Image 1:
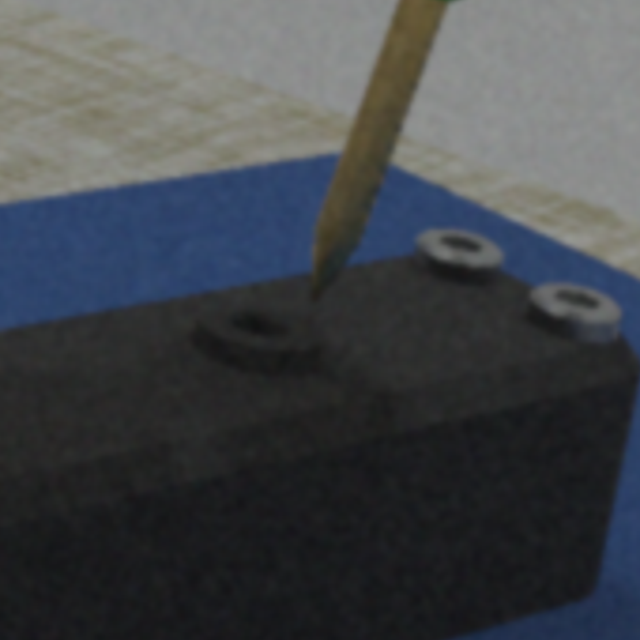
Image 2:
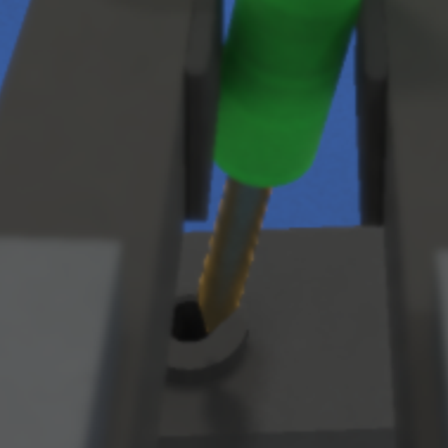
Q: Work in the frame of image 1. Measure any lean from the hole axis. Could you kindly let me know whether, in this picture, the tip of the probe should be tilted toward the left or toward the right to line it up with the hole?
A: The tip should be tilted toward the right.
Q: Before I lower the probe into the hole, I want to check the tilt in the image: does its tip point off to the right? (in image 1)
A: No
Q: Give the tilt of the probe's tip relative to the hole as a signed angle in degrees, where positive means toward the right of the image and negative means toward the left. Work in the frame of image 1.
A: -9°
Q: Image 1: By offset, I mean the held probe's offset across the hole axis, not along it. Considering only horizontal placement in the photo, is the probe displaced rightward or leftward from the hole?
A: It's displaced rightward.
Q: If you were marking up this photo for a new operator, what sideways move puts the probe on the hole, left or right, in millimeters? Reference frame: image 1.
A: Left, 3.2 mm
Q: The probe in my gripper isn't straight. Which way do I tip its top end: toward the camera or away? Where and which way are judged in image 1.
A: Toward the camera.
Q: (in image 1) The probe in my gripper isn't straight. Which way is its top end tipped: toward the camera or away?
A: Away from the camera.
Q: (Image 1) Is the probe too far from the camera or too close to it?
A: Too close to the camera, by 0.7 mm.
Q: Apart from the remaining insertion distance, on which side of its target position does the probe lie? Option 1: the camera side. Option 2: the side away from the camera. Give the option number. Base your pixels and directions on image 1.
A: 1
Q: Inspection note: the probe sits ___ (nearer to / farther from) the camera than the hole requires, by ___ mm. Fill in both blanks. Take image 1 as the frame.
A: Nearer to, 0.7 mm
